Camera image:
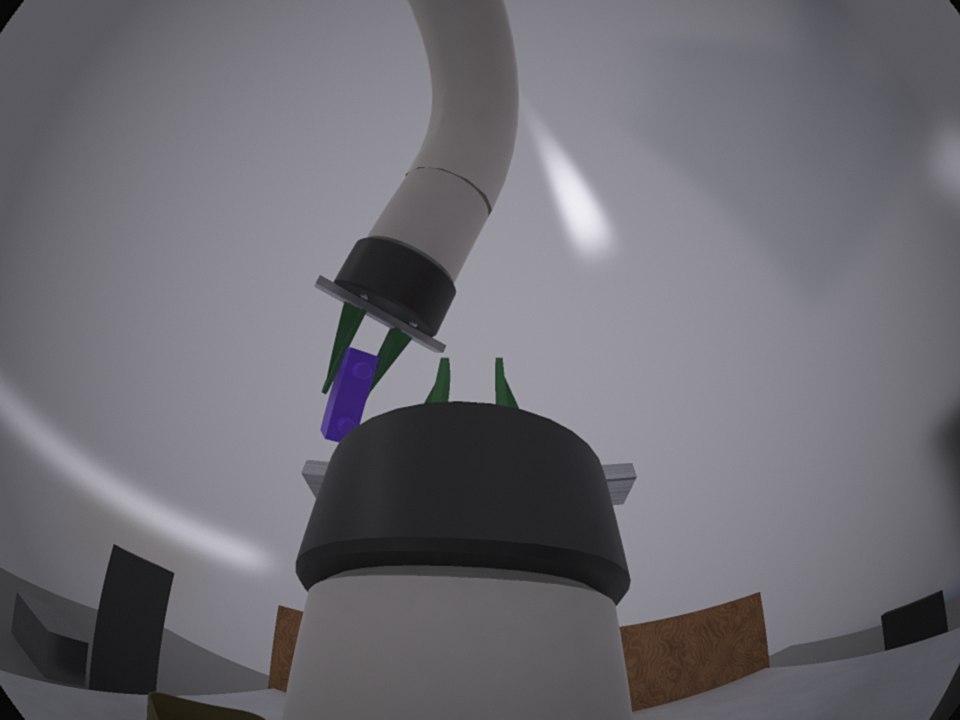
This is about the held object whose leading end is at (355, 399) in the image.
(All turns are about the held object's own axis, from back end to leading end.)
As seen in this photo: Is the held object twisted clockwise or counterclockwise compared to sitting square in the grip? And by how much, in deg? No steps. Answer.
Counterclockwise, 8°

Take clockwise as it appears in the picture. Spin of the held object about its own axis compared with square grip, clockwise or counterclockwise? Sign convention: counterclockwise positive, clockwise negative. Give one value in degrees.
+8

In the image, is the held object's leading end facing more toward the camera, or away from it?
Toward

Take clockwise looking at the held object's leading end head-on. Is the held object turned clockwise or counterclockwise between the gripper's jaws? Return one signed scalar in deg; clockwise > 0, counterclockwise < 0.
-8
